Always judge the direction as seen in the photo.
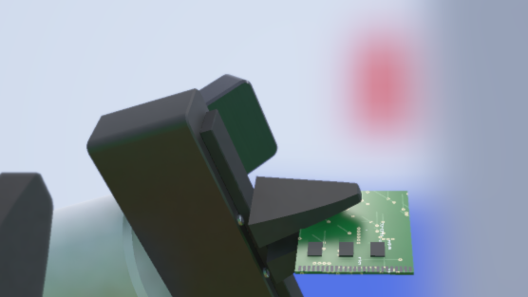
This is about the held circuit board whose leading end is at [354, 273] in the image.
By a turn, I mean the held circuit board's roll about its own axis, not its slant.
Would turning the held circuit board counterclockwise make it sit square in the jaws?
Yes
